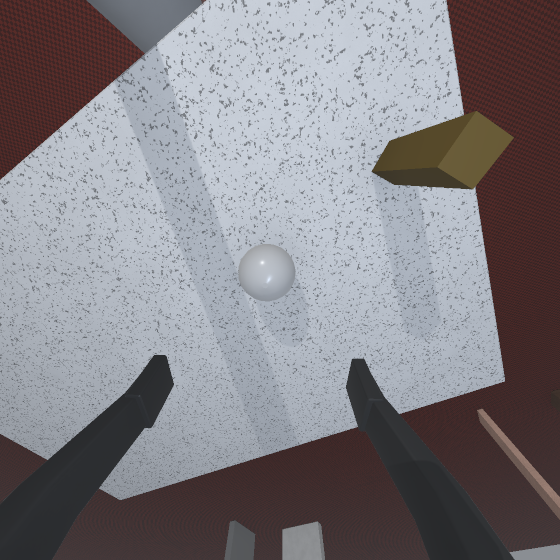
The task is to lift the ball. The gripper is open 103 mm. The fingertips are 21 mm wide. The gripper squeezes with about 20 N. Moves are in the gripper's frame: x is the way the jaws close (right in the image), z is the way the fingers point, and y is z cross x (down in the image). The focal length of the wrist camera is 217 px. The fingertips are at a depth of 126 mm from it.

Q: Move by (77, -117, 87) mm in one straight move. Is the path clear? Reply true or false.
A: false

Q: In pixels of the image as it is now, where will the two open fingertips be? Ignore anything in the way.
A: (302, 154) and (445, 158)
